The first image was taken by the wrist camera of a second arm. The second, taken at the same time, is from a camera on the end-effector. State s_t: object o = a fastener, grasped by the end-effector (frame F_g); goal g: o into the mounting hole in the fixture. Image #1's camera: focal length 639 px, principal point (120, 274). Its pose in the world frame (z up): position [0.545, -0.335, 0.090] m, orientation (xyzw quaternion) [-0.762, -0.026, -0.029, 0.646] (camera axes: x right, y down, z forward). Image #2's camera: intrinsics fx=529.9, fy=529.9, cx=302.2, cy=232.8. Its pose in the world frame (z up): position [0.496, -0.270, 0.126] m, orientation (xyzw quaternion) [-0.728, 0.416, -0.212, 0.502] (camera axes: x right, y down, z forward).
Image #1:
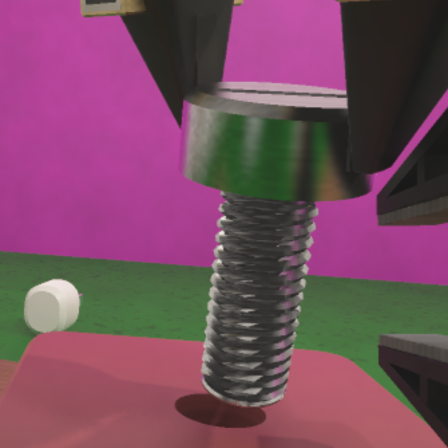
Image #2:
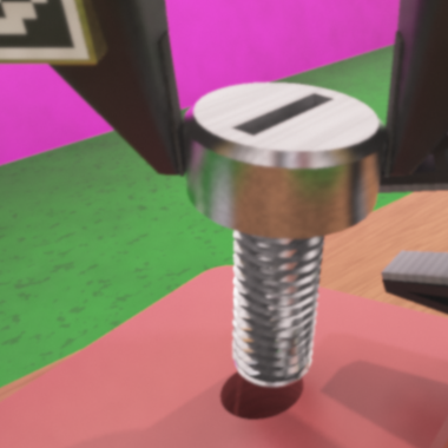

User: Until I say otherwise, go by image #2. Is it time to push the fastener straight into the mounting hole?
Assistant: No. Swing the fastener's back end 9° to the left and 11° away from the viewer, pivoting on its tip. Shift the fastener 3.7 mm to the left and 2.5 mm toward the viewer. Then slide it straight in.

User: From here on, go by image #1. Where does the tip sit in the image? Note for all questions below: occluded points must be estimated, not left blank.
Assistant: (242, 385)

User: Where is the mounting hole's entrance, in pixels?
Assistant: (219, 409)

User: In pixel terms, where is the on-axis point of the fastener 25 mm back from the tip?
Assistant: (256, 286)

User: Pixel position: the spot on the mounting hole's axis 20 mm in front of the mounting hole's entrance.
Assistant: (229, 326)

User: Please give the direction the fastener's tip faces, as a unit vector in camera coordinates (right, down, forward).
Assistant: [-0.05, 0.92, 0.40]

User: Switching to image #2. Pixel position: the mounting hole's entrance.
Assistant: (261, 388)

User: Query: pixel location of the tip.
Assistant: (271, 359)

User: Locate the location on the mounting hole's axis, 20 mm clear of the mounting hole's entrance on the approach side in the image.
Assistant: (250, 322)

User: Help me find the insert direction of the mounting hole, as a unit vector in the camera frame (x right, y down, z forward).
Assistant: [0.11, 0.91, 0.41]

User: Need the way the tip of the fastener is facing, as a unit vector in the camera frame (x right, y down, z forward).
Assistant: [-0.08, 0.83, 0.55]

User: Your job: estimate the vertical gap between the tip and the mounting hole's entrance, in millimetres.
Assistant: 6.6

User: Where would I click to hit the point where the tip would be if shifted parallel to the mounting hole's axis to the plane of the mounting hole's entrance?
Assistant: (275, 379)

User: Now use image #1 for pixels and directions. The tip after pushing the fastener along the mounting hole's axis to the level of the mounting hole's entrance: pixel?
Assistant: (239, 412)

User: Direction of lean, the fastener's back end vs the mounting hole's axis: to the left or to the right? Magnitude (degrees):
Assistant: 1° right
